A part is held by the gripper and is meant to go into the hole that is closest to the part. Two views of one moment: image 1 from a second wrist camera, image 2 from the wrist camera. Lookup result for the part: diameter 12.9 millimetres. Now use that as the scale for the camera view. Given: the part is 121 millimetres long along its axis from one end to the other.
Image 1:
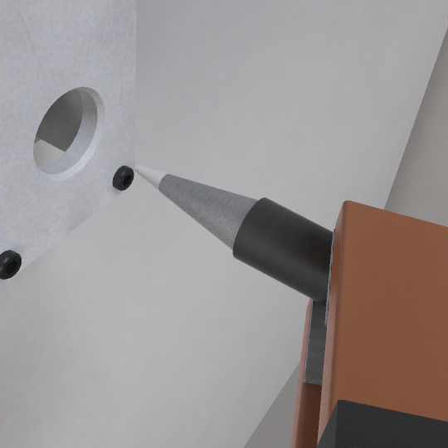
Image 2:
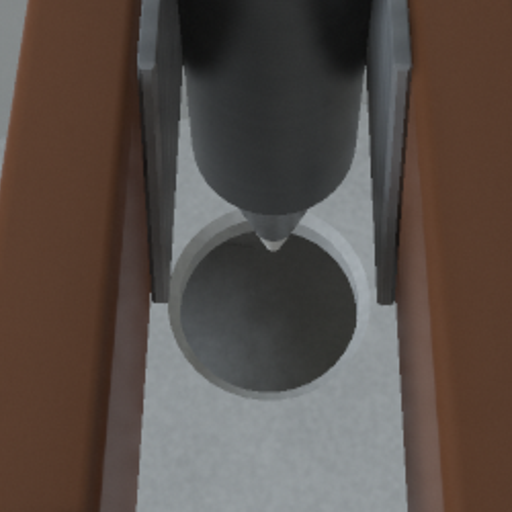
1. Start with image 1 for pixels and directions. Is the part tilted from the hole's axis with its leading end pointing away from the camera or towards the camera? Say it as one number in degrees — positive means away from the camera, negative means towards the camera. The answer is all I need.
+0.2
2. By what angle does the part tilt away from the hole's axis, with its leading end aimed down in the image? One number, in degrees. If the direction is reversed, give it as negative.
+0.3
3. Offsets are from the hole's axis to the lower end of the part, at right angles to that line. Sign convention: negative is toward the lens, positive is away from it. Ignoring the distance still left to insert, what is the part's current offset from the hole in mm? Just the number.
0.8
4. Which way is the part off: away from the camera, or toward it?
away
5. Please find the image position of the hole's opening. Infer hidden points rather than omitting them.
(71, 135)
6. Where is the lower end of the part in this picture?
(136, 168)
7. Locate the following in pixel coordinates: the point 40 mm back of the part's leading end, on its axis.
(317, 263)
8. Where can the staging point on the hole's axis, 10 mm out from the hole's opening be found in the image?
(114, 158)
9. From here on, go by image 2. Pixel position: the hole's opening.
(268, 300)
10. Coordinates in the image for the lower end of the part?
(273, 244)
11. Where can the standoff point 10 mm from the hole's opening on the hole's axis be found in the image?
(269, 267)
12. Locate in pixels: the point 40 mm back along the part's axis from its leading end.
(274, 61)
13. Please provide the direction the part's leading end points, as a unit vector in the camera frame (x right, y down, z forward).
[0.01, 0.44, 0.90]
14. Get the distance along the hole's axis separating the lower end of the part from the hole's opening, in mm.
14.3 mm
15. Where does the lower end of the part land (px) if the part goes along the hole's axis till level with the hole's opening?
(272, 292)
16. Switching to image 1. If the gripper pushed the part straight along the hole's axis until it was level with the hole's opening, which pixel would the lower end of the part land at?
(74, 135)
